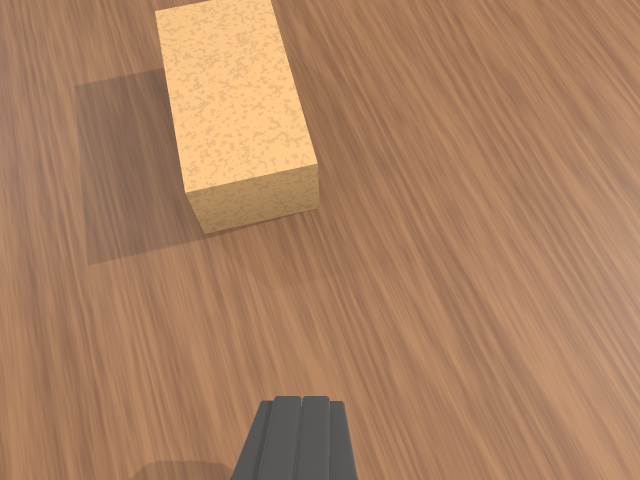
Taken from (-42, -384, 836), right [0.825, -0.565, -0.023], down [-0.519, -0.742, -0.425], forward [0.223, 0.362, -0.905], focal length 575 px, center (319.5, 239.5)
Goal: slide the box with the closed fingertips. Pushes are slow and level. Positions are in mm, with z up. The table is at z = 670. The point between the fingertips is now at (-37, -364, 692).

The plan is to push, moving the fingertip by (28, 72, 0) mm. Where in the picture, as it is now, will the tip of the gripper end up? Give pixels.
(248, 162)

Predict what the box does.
It slides along with almost no turn.

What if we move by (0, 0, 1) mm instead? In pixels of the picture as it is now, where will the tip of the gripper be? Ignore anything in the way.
(302, 423)

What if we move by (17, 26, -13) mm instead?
(302, 316)
